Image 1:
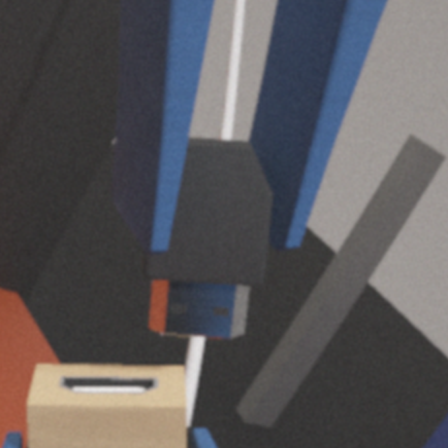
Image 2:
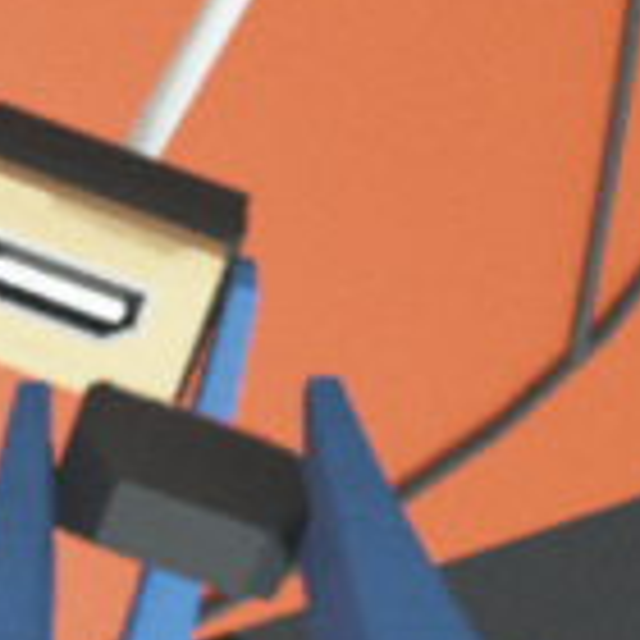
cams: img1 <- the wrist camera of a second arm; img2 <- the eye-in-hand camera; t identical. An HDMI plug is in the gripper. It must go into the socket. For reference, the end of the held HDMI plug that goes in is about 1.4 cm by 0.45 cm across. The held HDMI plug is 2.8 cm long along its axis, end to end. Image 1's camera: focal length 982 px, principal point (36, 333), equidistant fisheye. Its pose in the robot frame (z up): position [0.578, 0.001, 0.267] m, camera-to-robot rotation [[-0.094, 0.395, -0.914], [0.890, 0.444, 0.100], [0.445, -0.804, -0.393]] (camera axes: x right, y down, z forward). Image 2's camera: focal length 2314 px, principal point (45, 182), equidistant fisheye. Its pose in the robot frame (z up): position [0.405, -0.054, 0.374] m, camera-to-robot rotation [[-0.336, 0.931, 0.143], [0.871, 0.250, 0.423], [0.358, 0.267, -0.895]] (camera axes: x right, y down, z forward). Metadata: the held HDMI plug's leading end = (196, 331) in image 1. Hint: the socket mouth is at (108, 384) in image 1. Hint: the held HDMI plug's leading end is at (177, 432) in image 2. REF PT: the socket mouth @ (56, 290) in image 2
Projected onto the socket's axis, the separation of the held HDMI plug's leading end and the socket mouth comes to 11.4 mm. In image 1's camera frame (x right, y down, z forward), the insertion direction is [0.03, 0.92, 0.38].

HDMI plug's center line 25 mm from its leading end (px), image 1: (211, 165)
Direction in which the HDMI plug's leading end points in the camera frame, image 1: [-0.02, 0.91, 0.41]
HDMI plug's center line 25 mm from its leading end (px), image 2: (180, 525)
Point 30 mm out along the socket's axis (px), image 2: (18, 355)
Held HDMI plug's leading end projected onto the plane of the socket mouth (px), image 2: (182, 403)
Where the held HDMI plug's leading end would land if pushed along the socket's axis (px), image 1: (193, 400)
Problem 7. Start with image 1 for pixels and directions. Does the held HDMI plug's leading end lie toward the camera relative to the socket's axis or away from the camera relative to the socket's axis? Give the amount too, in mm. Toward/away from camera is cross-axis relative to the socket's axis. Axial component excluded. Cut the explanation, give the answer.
Toward, 4.9 mm
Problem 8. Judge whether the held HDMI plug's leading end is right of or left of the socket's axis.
Right
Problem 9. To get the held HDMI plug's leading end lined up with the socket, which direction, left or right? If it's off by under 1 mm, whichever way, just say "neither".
Left
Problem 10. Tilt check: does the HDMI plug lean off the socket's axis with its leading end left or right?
Left
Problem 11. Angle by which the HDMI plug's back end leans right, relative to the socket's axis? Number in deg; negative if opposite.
3
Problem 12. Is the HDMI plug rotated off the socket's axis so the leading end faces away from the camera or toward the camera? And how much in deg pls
Away, 1°
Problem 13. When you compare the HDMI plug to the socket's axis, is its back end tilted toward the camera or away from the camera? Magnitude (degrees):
Toward, 1°
